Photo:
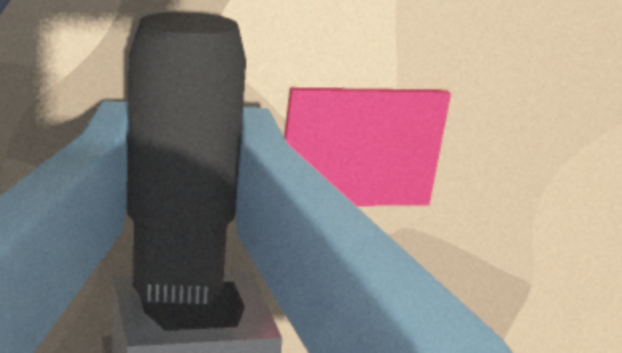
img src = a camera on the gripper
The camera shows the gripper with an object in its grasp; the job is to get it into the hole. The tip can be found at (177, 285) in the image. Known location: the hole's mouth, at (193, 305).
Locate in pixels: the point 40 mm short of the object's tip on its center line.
(186, 79)
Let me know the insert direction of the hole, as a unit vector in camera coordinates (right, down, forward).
[-0.04, 0.90, 0.43]
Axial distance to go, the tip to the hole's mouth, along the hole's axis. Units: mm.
1.2 mm
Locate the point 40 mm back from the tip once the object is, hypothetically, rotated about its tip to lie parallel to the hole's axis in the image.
(186, 79)
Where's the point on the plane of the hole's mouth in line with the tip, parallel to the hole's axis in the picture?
(177, 290)
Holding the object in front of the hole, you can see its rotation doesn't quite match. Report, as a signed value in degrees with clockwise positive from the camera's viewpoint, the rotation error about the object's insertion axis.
+10 degrees
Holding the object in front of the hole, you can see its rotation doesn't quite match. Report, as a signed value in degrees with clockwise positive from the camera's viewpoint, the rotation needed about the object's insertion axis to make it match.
-10 degrees
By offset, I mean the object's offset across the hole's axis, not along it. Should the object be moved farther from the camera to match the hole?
No
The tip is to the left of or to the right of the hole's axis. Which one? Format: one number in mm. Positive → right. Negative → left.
-3.1
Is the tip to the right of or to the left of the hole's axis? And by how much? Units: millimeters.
Left, 3.1 mm
